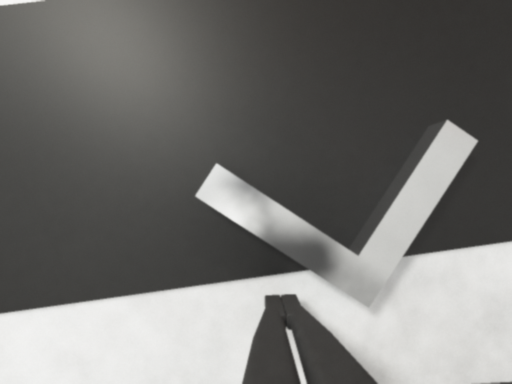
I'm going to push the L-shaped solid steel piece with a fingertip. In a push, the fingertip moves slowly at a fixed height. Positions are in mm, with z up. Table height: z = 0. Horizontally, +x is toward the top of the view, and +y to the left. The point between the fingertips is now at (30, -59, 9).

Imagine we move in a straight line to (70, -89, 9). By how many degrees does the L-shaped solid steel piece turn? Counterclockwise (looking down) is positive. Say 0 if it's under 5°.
0
